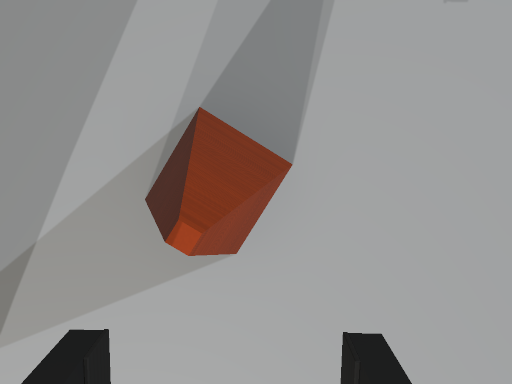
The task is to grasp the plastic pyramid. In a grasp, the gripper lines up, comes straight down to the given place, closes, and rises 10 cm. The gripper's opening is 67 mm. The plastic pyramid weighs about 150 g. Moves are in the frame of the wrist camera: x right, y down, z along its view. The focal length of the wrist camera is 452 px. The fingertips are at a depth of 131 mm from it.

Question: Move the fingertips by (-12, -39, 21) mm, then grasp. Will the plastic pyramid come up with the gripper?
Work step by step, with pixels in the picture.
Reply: Open fingertips: (93, 218) and (292, 221)
Their height above the table: 98 mm
Way in: clear.
The fingers overlap it by 26 mm from their tips.
Width at the pads: 24 mm
Once gripped, the pads press on it about 15° from head-on.
Weight: about 150 g
Center of mass: (212, 191), 0 mm horizontally from the middle of where it's gripped
The pads can hold that.
Answer: Yes
